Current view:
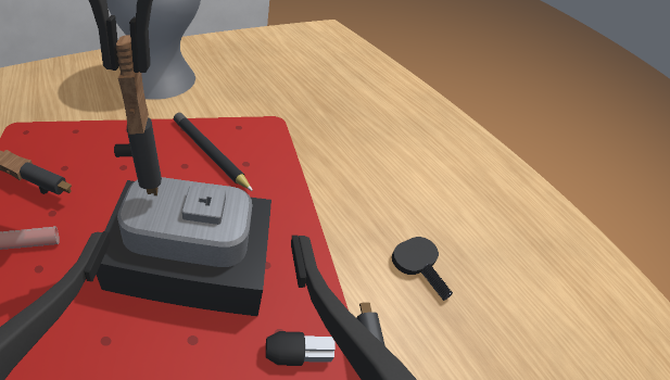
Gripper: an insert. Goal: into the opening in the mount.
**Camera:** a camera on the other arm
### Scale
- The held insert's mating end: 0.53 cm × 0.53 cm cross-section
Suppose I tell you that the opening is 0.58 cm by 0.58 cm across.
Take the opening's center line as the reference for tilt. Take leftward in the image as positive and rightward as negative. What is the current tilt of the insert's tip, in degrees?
-4.2°

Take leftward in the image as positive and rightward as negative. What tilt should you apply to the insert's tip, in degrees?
4.2°

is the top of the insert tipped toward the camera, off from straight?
no

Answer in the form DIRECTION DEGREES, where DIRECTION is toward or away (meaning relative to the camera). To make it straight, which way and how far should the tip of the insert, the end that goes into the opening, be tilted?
away 3.4

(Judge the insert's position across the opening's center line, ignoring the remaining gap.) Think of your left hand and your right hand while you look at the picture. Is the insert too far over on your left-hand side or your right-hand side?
It's too far over on the left-hand side.

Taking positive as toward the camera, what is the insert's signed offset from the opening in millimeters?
-7.0 mm

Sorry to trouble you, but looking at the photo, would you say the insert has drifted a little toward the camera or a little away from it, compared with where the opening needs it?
away

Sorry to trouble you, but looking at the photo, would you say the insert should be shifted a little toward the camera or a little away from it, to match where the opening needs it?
toward
